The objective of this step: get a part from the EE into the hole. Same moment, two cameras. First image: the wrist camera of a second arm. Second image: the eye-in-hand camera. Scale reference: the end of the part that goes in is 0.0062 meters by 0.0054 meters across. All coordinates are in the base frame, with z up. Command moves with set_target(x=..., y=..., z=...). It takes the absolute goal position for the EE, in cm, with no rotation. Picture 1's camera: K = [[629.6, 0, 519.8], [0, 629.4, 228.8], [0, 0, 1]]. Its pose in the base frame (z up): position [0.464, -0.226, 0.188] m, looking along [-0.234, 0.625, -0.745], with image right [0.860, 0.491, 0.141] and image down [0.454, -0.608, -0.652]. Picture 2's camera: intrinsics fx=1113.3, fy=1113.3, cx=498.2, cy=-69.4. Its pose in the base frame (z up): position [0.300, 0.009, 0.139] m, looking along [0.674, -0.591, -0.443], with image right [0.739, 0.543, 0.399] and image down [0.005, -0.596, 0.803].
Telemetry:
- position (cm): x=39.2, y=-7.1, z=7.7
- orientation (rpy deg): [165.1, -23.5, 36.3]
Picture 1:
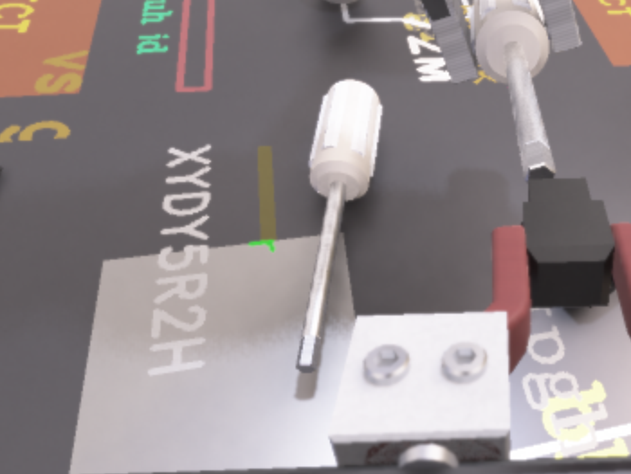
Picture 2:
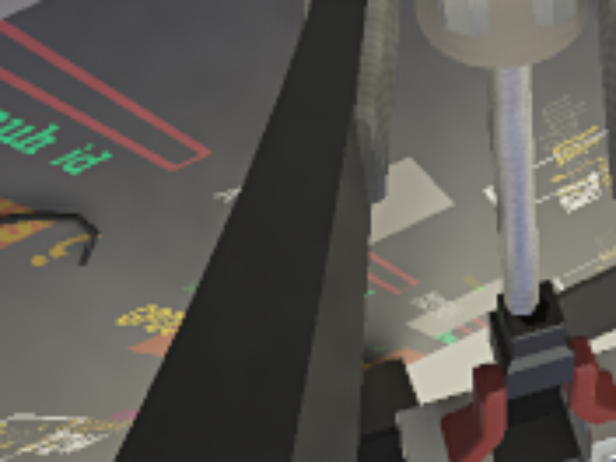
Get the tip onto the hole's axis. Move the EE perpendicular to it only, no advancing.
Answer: set_target(x=39.4, y=-7.0, z=7.6)
